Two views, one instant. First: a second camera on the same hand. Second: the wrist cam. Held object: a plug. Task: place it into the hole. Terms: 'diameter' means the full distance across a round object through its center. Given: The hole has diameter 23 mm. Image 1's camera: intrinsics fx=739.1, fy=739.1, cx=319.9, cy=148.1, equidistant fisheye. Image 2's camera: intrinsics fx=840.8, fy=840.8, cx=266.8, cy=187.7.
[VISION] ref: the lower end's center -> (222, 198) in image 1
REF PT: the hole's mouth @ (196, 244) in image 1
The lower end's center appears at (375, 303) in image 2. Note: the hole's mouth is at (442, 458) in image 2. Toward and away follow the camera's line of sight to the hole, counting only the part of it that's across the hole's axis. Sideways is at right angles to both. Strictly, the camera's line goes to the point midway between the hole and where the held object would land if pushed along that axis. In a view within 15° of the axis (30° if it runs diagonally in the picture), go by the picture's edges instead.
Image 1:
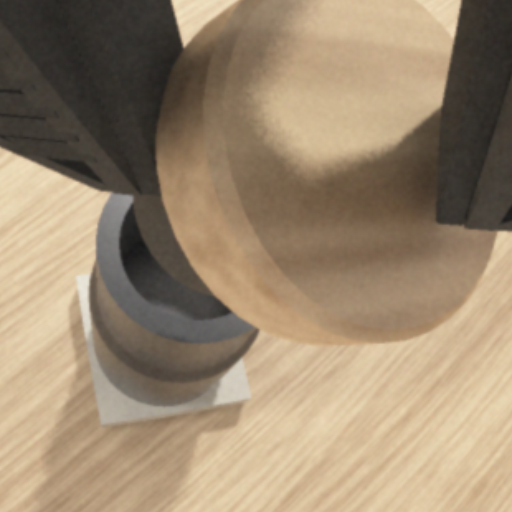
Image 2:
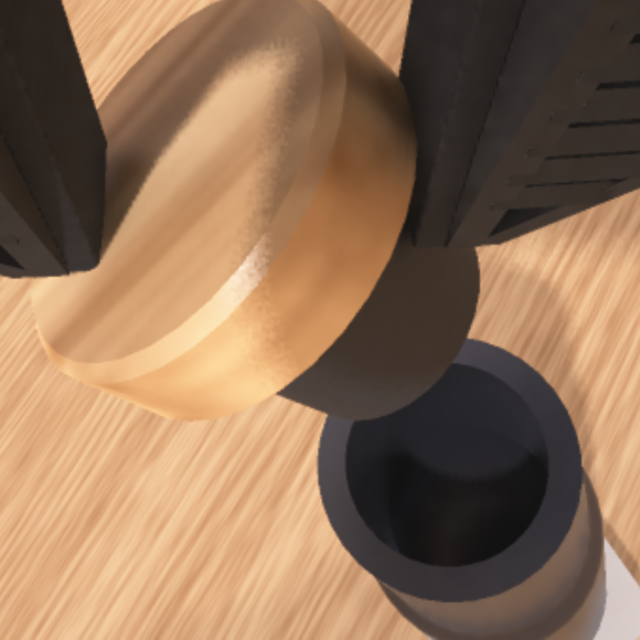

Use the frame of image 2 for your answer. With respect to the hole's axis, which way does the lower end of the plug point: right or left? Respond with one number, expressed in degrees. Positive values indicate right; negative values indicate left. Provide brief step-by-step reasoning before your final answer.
Lower end at (375, 303)
20 mm back along its center line: (217, 200)
If it were straight, that would be at (311, 181)
The difference has a component of 94.6 px left
At about 13.73 px/mm, that's 94.6 / 13.73 = 6.9 mm
Its top leans asin(6.9 / 20) = 20° that way, so its lower end points right
=> +20
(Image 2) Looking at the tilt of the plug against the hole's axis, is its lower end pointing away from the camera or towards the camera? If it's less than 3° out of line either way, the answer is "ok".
towards
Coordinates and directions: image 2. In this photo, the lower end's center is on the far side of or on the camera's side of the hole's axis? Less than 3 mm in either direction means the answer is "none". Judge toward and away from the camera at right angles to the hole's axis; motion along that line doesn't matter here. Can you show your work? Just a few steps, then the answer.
Image 2: lower end at (375, 303), hole at (442, 458)
Image 1: lower end at (222, 198), hole at (196, 244)
Let g be the gap along the axis, d the offset away from image 2's camera, and s the offset to the right in image 2
s ≈ 1.3 mm
In image 2 it looks 14.0 mm out along the axis: 0.31 g + 0.95 d - 0.02 s = 14.0
In image 1 it looks 5.6 mm out along the axis: 0.33 g - 0.85 d - 0.42 s = 5.6
Solving: g = 30.8 mm, d = 4.7 mm
=> far side
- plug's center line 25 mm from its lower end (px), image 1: (379, 143)
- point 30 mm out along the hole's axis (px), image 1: (228, 160)
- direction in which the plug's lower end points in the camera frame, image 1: [-0.61, 0.23, 0.76]
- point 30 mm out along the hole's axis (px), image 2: (387, 358)
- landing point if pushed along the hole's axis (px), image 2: (433, 416)
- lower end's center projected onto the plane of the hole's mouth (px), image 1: (191, 276)
